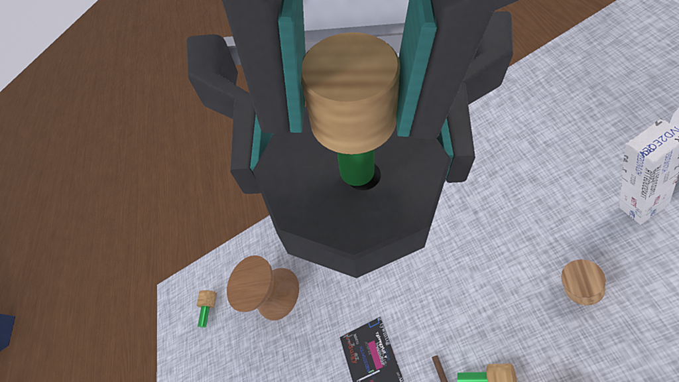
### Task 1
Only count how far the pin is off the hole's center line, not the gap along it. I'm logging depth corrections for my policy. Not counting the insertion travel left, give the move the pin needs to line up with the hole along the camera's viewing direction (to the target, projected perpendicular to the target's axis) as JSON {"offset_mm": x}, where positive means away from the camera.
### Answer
{"offset_mm": 1.1}

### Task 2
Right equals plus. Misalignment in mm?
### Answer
-1.6 mm

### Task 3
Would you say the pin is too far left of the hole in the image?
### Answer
Yes

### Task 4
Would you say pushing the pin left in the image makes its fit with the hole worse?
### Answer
Yes
